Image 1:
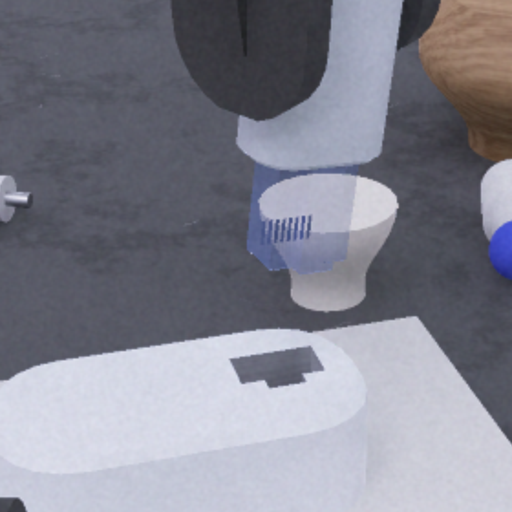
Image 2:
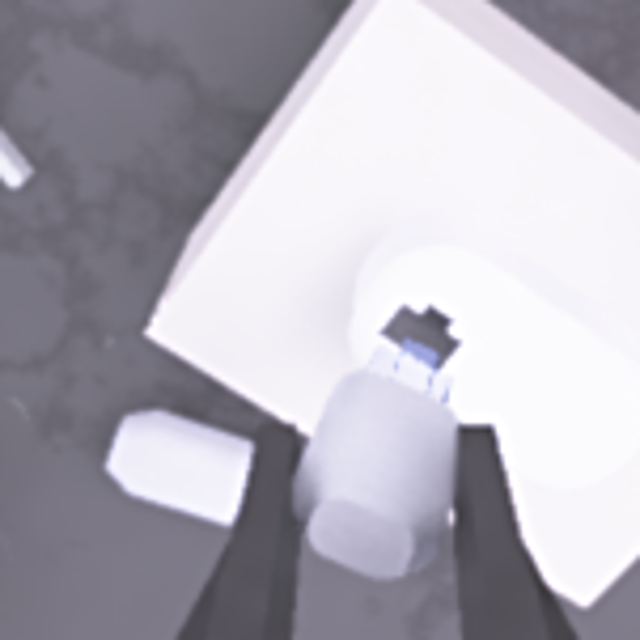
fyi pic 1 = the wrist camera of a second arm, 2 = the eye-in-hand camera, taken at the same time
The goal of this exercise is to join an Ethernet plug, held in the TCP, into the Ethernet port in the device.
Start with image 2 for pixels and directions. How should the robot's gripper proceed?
Tilt the Ethernet plug's tail end 5.6 degrees right and 4.2 degrees away from the camera, pivoting on its tip. Turn it 11.8 degrees clockwise, as seen from its tail end. Shift the Ethernet plug 1.9 mm right and 2.1 mm away from the camera. Then slide it straight in.
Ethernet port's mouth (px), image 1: (276, 364)
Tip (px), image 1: (296, 255)
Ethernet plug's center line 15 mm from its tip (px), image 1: (308, 150)
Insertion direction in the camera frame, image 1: [0.01, 0.85, 0.52]
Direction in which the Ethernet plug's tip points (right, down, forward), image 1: [-0.11, 0.86, 0.49]
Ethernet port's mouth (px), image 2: (420, 337)
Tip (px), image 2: (406, 377)
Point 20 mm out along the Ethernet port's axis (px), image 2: (419, 401)
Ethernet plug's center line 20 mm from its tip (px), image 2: (388, 440)
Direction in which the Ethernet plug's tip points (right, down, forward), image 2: [0.14, -0.36, 0.92]
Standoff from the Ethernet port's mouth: 16.9 mm
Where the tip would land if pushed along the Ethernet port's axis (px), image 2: (408, 325)
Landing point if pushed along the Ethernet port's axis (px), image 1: (297, 363)
